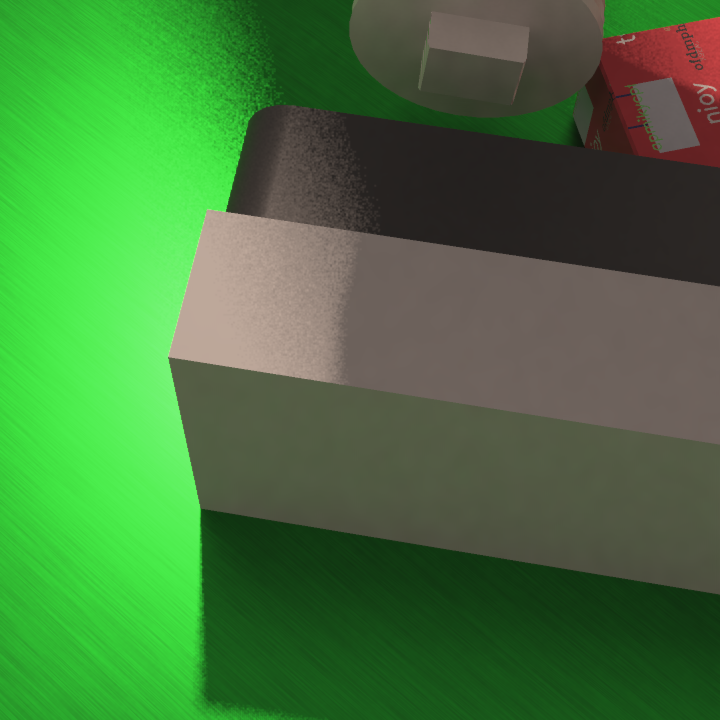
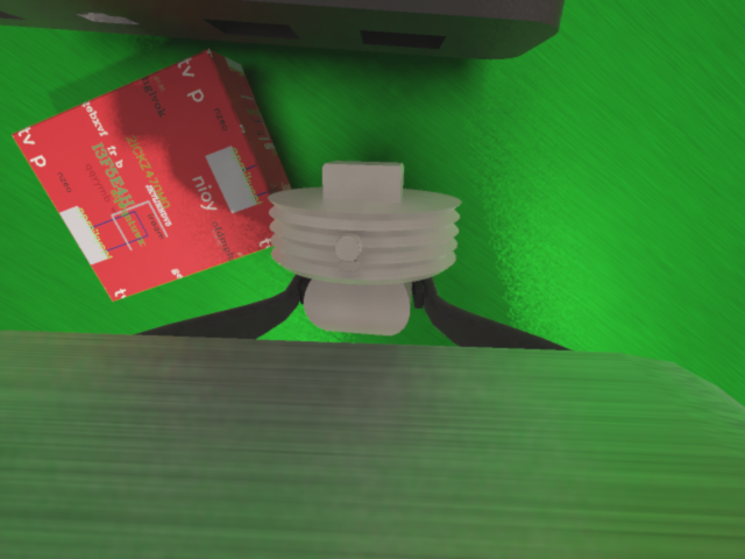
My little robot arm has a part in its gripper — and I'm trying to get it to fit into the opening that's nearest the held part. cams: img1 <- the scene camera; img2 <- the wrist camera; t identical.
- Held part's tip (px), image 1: [470, 77]
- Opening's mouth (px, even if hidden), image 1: [413, 200]
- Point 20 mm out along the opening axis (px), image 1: [428, 118]
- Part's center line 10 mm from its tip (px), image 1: [475, 38]
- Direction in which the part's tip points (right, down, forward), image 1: [-0.12, 0.87, -0.47]
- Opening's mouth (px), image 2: [401, 40]
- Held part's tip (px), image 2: [365, 163]
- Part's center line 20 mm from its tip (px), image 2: [364, 237]
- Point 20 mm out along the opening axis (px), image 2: [394, 127]
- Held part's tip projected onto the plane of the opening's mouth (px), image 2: [373, 35]
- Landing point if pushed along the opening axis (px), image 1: [450, 197]
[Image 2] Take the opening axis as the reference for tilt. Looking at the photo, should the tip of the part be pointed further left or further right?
It should be pointed further right.
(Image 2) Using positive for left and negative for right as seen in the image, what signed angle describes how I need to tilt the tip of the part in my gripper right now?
-3°
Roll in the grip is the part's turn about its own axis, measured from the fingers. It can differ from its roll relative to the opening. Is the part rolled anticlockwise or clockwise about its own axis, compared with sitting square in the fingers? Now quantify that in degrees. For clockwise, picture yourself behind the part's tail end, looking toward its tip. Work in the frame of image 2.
5° anticlockwise
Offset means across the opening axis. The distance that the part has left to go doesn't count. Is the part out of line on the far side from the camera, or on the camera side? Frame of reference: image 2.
On the camera side, 2.8 mm.
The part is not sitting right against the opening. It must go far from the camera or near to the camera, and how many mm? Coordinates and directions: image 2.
Far from the camera, by 2.8 mm.
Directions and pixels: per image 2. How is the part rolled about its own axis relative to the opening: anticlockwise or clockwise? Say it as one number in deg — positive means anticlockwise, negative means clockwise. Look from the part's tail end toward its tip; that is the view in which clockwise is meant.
+5
